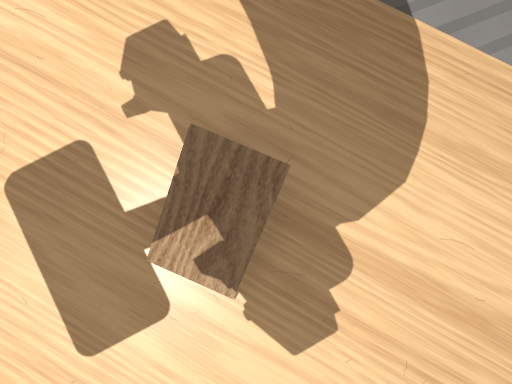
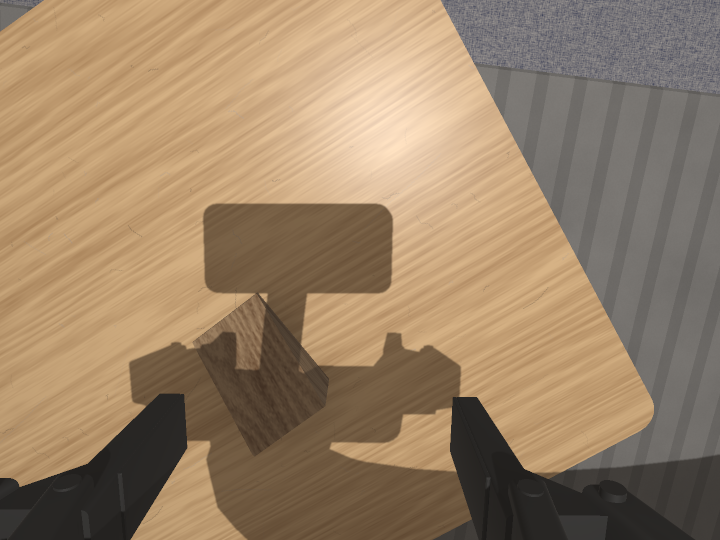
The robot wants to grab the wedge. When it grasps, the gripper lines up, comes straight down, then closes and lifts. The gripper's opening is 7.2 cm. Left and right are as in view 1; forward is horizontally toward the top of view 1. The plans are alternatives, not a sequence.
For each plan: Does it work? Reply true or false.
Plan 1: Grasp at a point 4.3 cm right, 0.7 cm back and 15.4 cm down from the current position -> false
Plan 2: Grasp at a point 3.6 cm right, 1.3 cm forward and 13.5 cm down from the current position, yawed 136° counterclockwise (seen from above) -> false
